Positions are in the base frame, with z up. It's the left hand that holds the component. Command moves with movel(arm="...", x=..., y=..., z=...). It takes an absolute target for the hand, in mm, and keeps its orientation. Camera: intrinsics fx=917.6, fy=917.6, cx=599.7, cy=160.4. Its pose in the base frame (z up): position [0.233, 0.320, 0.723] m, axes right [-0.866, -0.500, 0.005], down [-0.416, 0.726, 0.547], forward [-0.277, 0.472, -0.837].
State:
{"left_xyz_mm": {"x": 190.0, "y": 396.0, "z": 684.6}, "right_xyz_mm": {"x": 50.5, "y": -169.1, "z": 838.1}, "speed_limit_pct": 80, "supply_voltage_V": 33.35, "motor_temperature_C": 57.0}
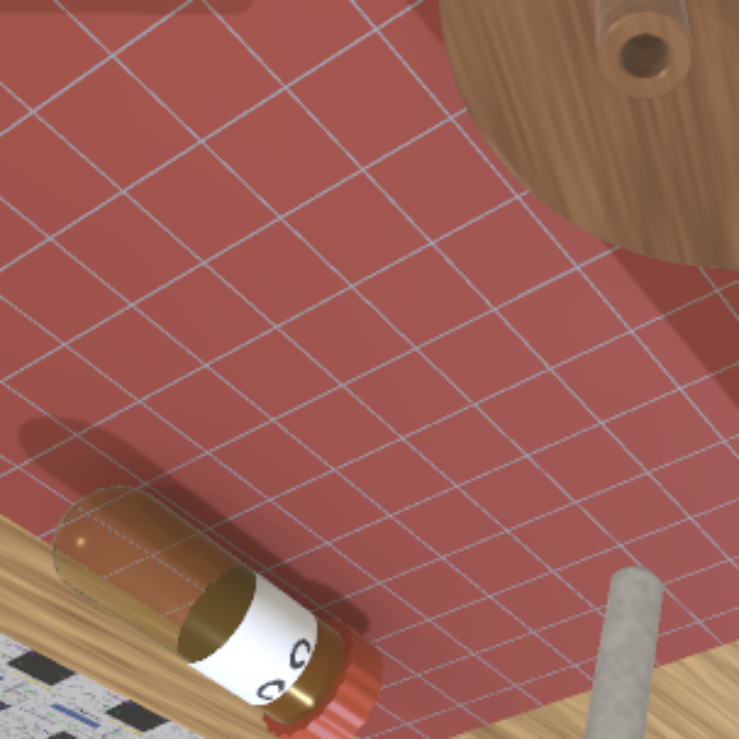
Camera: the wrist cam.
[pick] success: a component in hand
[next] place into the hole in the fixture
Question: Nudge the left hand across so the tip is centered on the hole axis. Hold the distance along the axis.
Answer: movel(arm="left", x=207.5, y=362.2, z=684.6)
